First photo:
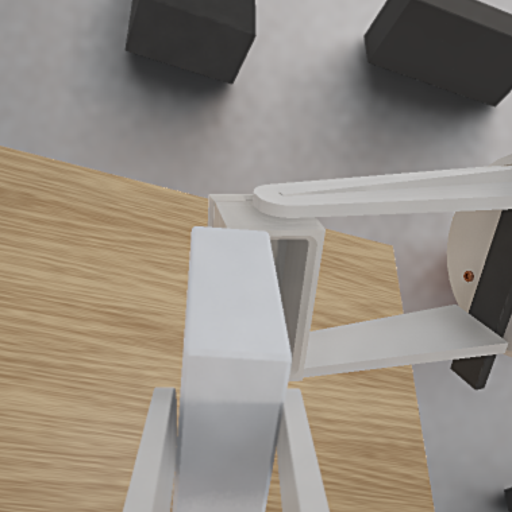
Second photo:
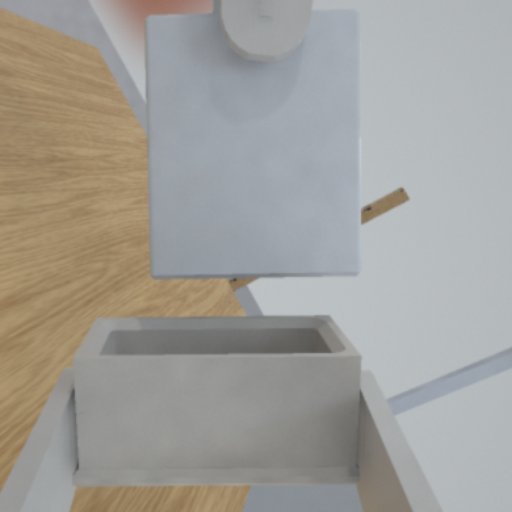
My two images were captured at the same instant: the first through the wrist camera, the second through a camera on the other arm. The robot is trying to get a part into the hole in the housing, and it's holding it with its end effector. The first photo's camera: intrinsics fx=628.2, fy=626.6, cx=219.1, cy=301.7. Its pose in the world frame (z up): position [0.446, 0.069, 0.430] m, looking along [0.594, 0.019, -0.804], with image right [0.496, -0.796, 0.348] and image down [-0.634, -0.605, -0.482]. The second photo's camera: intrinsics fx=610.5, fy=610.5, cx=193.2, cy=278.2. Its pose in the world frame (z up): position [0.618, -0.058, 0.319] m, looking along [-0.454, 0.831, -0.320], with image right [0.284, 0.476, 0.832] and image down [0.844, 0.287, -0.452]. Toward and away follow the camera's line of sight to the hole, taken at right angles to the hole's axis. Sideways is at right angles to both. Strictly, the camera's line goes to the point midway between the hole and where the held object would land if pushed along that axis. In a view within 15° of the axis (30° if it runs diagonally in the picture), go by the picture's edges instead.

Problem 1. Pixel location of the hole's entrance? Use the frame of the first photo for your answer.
[268, 312]

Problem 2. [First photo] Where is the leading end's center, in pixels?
[222, 303]

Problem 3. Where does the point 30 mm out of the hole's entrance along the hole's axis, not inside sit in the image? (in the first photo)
[295, 368]

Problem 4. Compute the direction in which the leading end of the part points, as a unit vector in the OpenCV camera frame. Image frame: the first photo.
[-0.01, -0.51, 0.86]

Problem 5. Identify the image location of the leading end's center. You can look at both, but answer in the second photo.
[252, 276]

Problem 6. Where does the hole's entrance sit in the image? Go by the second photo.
[214, 334]

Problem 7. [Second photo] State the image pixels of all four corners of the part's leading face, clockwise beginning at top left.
[154, 279], [161, 276], [340, 273], [357, 276]

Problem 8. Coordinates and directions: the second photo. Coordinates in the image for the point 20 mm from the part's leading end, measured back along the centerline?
[251, 193]

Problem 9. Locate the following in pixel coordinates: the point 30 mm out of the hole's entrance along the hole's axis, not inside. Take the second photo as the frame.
[214, 196]

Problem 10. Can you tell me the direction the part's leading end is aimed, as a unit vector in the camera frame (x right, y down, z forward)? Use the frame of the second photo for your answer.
[0.02, 1.00, 0.04]

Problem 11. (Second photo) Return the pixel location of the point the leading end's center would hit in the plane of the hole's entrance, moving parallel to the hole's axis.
[252, 313]

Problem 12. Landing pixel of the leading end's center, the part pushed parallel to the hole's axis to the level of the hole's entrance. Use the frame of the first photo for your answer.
[217, 287]

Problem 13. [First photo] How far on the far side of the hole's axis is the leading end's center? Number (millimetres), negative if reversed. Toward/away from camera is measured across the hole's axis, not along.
-15.8

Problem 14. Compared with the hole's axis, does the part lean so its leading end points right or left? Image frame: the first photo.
right

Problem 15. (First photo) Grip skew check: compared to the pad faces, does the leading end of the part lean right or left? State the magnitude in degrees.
1.4° left

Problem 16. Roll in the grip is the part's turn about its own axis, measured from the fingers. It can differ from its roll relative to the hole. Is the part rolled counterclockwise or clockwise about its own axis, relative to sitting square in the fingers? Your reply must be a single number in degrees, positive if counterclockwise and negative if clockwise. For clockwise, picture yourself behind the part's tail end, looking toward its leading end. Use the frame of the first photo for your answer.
-4.9

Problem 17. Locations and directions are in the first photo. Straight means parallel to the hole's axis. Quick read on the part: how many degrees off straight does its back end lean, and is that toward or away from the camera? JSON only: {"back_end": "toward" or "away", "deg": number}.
{"back_end": "toward", "deg": 3.5}

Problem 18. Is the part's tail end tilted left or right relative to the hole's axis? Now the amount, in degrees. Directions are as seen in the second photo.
1.0° left

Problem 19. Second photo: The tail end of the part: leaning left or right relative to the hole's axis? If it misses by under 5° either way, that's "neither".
neither
